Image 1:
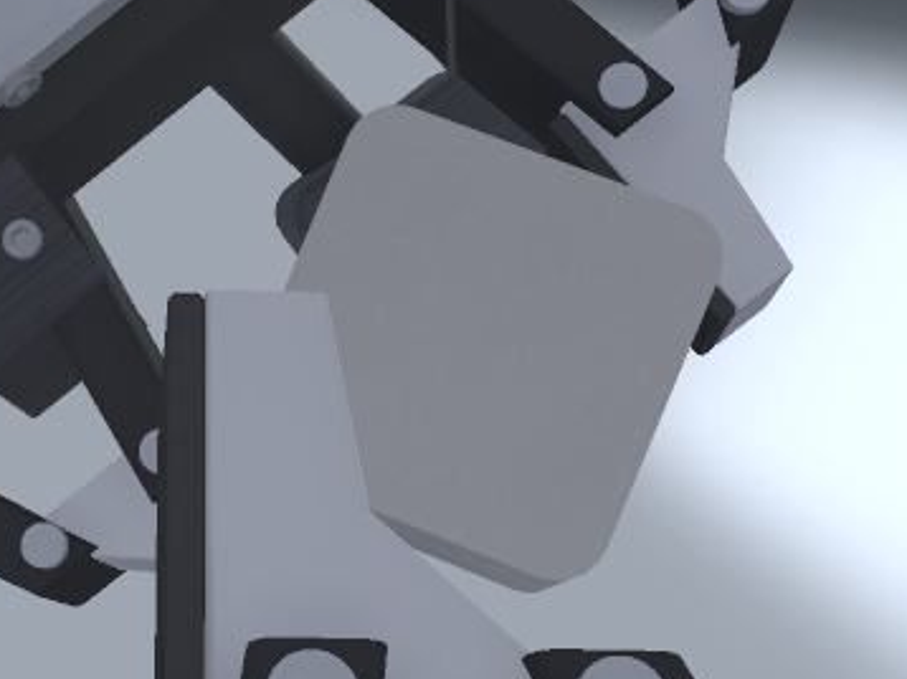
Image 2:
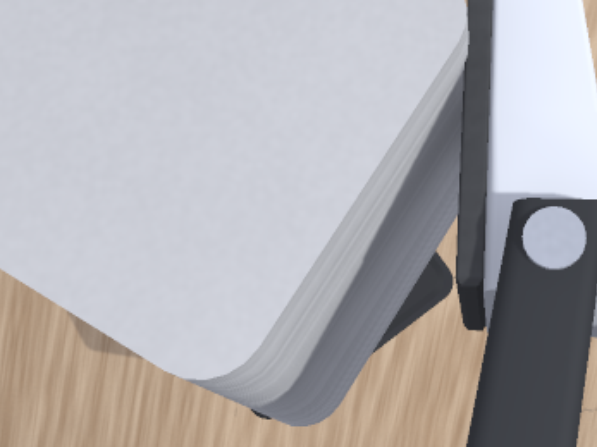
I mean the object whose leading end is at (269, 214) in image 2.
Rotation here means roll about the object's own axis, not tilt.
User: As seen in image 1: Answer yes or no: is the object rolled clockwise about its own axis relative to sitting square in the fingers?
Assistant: No

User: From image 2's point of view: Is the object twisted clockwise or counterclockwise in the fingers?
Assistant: Clockwise

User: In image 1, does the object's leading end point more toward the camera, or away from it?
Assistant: Toward

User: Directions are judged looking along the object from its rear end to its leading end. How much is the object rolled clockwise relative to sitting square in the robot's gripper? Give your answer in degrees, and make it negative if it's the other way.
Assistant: +29.2

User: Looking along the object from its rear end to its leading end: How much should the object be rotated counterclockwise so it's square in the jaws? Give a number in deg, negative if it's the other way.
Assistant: +29.2
